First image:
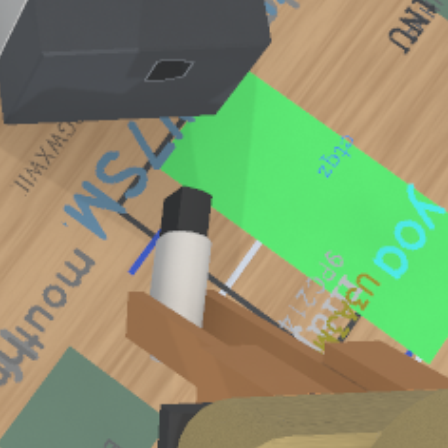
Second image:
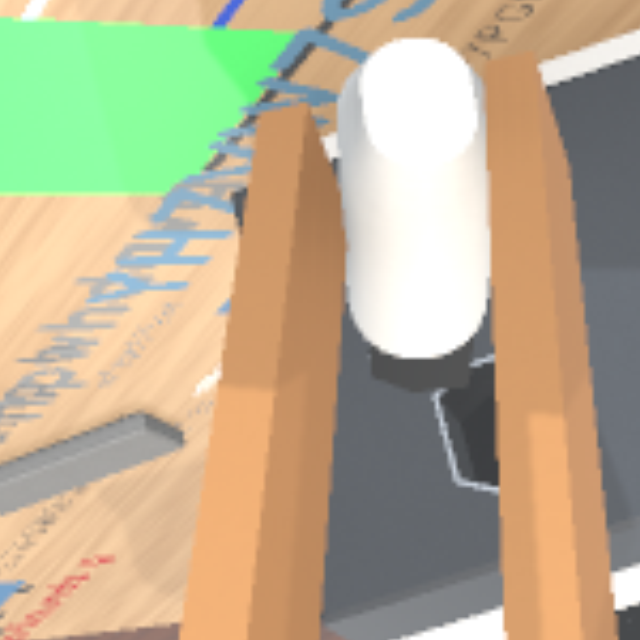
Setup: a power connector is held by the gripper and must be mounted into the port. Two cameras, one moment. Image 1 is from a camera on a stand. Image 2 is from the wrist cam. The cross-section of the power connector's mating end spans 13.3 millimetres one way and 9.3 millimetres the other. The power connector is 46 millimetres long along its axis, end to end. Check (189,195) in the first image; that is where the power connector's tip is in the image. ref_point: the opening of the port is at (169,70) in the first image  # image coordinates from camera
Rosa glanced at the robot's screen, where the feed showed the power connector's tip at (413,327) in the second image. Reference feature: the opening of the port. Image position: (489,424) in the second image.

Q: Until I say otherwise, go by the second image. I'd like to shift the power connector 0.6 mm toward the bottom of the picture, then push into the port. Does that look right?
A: Not yet. Swing the power connector's back end 14 degrees left and 5 degrees toward the bottom of the picture, pivoting on its tip. Roll it 7 degrees counterclockwise, as seen from its back end. Then make that move, and slide it straight in.
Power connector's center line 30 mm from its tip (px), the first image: (176,301)
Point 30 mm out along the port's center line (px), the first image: (185,173)
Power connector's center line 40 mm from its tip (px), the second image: (417,134)
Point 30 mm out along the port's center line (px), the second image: (431,351)
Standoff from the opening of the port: 36.3 mm
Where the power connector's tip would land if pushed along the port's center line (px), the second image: (485,419)
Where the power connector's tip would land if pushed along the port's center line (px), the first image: (169,71)
